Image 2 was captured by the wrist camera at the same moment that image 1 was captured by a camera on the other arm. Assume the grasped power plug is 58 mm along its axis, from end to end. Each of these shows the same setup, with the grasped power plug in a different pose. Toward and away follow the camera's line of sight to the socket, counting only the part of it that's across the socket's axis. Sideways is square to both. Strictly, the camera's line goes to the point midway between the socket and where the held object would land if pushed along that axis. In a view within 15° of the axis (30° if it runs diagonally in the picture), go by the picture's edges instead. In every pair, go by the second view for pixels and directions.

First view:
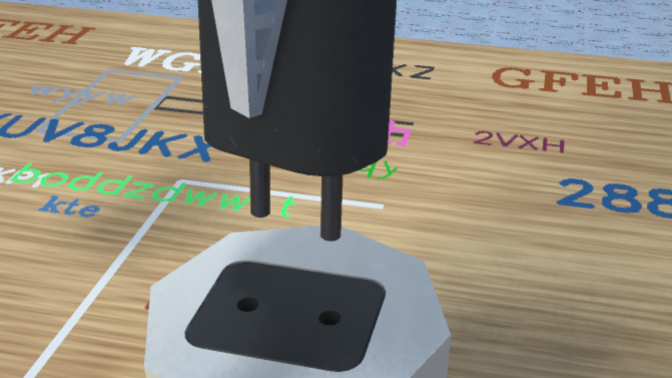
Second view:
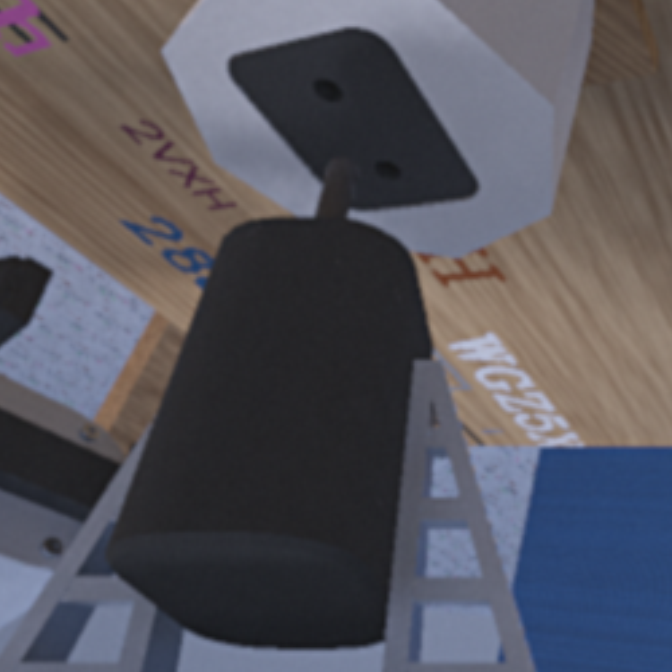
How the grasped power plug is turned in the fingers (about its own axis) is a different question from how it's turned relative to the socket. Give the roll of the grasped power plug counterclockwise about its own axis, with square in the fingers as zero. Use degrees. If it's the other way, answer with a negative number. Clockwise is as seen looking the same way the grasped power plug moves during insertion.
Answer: 0
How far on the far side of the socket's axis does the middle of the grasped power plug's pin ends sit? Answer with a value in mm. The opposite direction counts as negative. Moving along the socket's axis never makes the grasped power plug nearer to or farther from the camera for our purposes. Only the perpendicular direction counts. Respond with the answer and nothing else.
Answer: -5
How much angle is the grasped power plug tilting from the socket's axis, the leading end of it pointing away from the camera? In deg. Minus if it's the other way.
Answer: 8
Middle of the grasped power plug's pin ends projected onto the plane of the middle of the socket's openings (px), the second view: (392, 127)

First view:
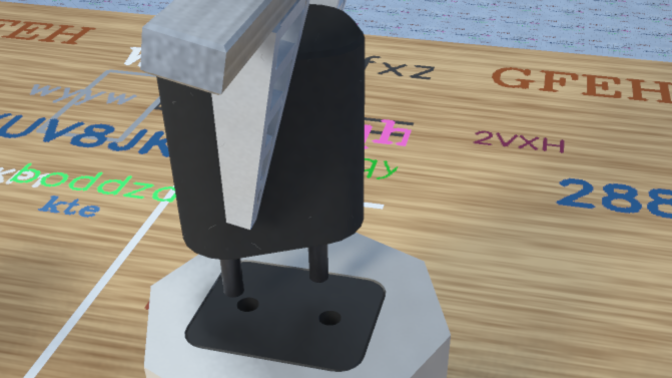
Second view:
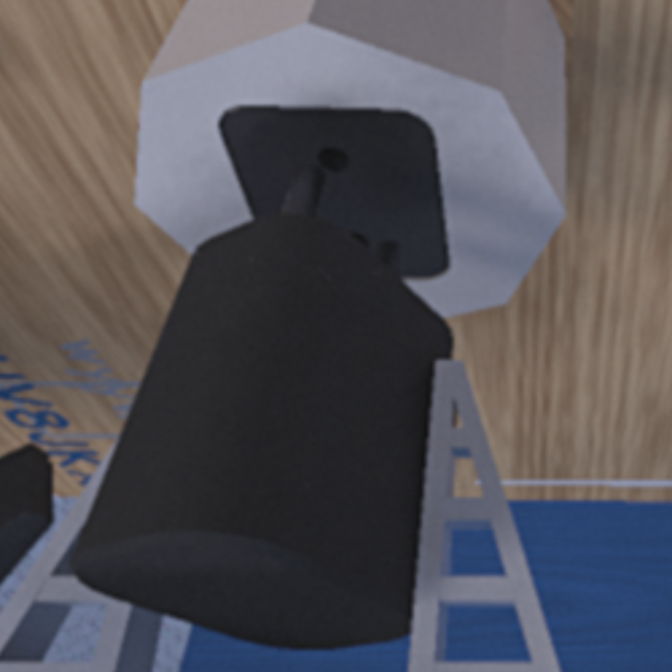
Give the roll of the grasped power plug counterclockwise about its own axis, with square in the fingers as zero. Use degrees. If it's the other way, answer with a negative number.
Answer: 28
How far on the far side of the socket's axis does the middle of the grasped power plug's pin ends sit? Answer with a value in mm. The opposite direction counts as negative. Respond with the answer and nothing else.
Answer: -4
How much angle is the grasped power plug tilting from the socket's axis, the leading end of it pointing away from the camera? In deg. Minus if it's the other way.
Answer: 0
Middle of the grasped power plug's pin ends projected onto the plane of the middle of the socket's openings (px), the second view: (358, 189)

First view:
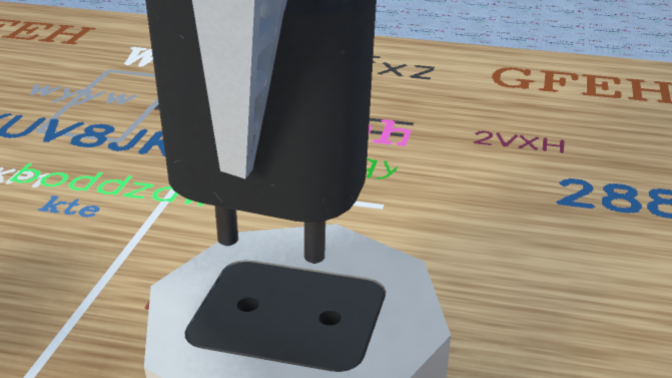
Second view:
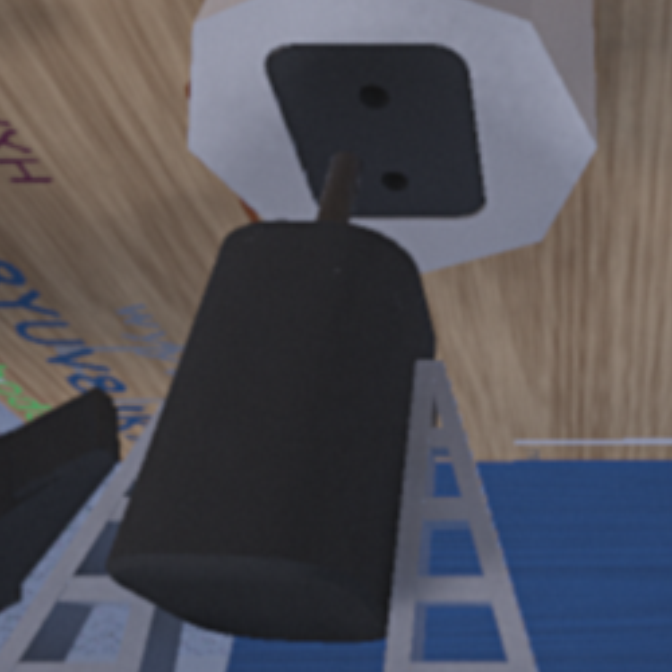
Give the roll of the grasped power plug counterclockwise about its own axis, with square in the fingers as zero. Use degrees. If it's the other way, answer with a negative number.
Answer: 0
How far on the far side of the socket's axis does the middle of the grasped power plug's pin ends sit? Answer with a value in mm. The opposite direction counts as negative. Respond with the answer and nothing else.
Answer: -3
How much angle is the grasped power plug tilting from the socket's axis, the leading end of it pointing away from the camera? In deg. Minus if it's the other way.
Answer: -3
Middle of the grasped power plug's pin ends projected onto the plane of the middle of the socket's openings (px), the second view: (379, 129)
